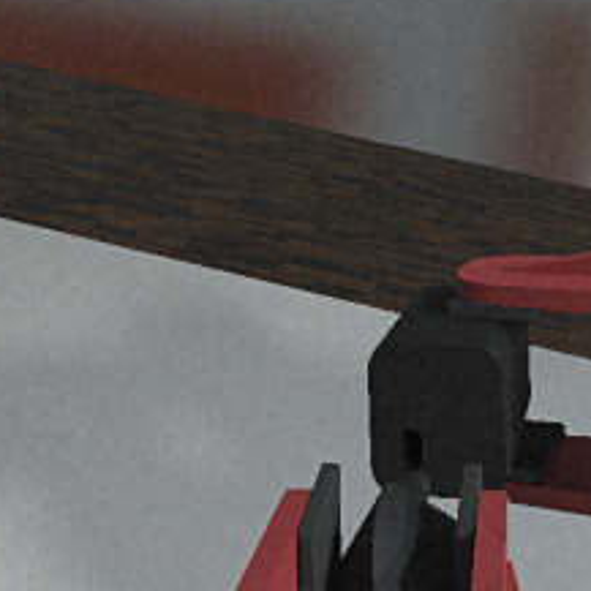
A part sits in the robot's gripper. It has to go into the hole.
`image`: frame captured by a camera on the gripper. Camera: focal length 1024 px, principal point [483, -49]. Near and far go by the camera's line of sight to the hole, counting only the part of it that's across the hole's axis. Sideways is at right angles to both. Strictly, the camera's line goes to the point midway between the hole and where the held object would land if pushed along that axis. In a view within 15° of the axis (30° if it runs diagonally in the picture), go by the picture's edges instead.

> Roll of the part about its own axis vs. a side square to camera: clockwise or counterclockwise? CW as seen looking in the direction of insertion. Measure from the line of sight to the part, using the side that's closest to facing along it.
Clockwise
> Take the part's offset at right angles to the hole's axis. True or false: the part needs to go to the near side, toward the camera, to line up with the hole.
False
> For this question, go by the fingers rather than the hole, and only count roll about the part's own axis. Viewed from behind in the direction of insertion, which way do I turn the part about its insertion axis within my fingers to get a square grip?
Anticlockwise
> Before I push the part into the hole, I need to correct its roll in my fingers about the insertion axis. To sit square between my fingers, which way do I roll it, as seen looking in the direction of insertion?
Counterclockwise
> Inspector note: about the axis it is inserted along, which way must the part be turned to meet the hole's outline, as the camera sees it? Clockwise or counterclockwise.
counterclockwise
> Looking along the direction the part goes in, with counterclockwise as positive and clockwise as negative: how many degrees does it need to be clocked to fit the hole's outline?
32°
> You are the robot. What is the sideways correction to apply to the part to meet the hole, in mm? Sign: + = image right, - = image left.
-2.8 mm
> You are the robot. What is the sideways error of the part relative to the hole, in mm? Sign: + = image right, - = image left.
+2.8 mm
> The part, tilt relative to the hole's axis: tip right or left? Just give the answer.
Left
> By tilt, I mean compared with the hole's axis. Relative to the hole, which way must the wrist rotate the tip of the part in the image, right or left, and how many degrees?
Right, 8 degrees
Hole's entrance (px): [411, 450]
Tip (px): [413, 490]
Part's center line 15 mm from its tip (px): [400, 559]
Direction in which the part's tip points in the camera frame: [0.04, -0.02, 1.00]
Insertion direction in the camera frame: [0.17, 0.02, 0.99]
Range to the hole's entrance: 16.8 cm
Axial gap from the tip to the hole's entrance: 11.9 mm
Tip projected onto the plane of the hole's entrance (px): [432, 450]
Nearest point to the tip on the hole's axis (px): [390, 489]
